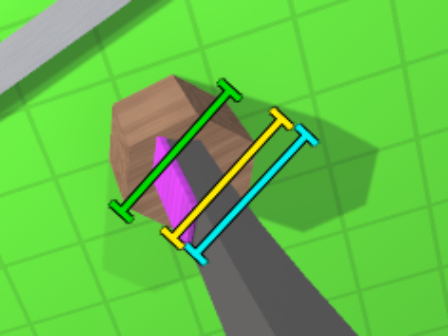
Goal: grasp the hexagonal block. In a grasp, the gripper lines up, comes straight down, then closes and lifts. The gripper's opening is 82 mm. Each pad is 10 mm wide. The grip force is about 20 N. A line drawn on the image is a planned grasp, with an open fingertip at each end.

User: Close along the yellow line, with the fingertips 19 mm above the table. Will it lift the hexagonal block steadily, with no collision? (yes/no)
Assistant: no
